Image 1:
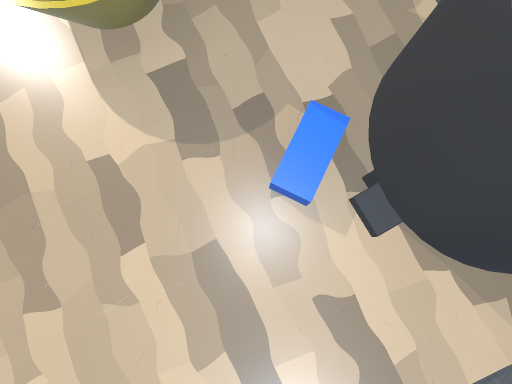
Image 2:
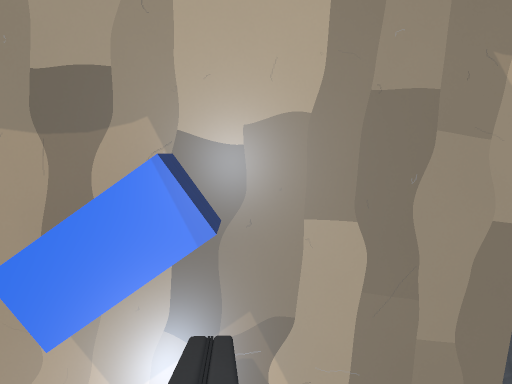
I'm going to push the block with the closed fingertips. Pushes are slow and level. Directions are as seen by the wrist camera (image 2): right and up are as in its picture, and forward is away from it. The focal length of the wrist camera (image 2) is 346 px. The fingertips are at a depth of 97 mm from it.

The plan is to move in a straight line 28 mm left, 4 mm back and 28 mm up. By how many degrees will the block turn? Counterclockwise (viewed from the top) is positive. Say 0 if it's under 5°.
-33

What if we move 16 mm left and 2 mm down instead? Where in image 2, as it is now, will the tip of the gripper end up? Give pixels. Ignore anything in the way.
[152, 379]

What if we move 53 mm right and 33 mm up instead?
[399, 256]
